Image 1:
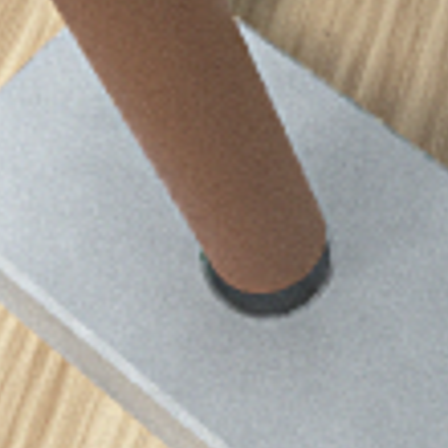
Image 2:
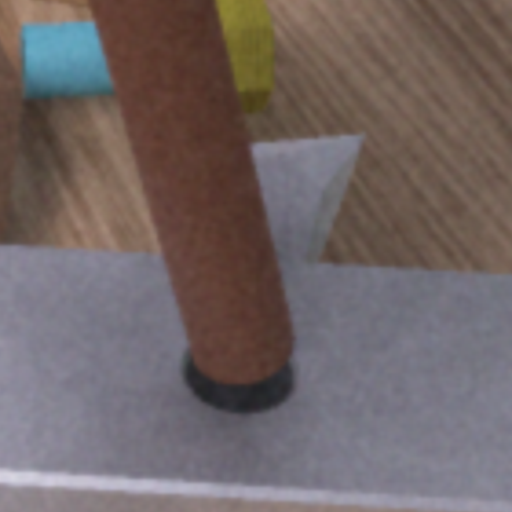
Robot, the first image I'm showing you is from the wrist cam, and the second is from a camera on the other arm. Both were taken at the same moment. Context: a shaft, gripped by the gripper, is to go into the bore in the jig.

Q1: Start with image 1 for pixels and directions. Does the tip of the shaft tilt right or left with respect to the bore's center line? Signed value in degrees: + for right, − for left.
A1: 13
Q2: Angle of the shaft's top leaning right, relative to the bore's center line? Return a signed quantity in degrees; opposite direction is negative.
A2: -13
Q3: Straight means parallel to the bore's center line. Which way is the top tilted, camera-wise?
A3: Away from the camera.
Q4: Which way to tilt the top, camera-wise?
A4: Toward the camera.
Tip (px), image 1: (267, 238)
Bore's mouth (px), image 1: (268, 254)
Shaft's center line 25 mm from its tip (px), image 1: (219, 147)
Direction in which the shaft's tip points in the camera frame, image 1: [0.23, 0.56, 0.79]
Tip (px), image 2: (243, 343)
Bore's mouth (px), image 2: (240, 369)
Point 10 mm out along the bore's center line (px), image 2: (245, 328)
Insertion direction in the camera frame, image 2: [-0.03, 0.76, 0.65]
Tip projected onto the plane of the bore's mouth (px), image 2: (240, 369)
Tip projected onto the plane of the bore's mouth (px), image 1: (268, 254)
